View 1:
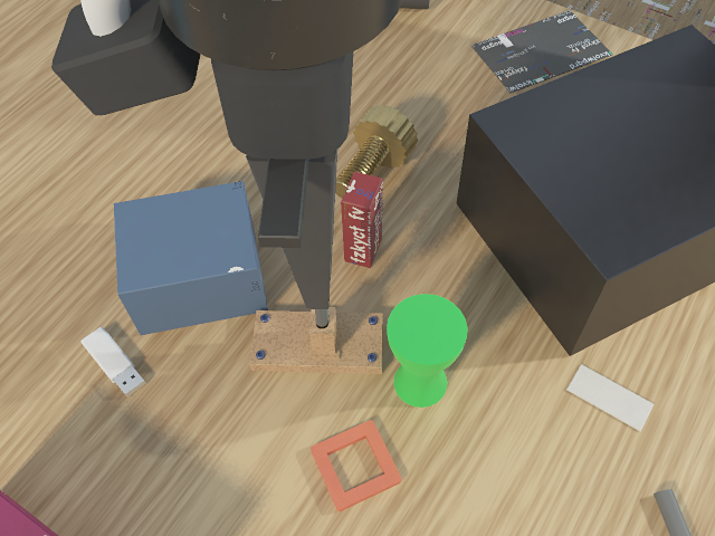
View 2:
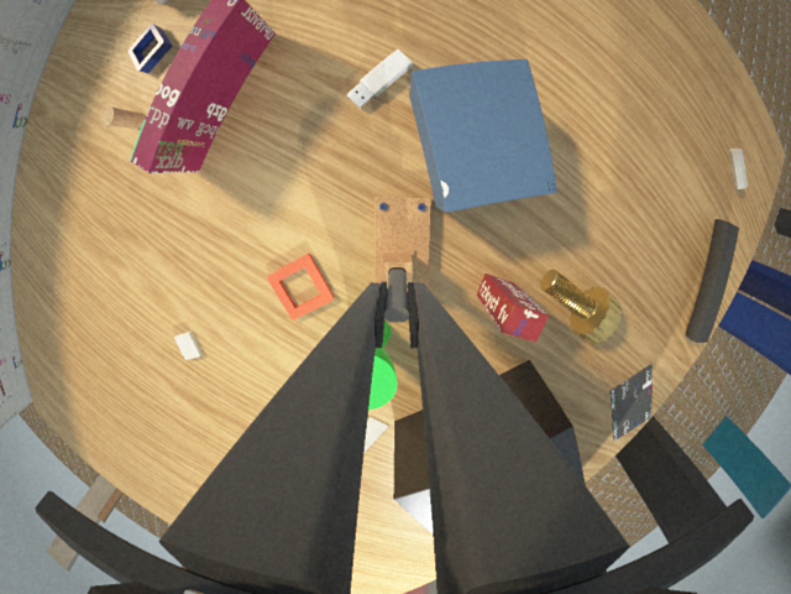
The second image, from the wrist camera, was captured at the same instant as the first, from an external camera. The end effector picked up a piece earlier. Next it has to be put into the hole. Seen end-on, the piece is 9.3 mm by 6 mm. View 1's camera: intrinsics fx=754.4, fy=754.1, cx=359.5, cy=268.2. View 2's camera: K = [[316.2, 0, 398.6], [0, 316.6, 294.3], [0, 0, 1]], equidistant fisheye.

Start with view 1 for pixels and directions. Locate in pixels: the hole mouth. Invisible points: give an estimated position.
[322, 320]
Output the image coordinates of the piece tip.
[322, 318]
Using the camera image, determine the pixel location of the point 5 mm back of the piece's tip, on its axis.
[321, 313]
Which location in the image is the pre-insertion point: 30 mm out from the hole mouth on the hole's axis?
[318, 290]
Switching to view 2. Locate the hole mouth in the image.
[397, 273]
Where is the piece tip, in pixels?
[397, 274]
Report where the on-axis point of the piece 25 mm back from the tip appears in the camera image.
[397, 289]
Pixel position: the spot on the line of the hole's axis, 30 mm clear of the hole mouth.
[397, 291]
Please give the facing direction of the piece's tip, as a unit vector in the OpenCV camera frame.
[0.00, -0.34, 0.94]
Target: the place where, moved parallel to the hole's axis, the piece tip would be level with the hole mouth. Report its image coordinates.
[397, 273]
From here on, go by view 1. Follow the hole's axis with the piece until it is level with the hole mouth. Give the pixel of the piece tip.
[322, 320]
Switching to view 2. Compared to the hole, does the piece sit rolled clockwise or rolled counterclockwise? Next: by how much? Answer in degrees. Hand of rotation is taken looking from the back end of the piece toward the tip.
0.0°
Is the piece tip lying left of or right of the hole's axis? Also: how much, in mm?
0.1 mm left
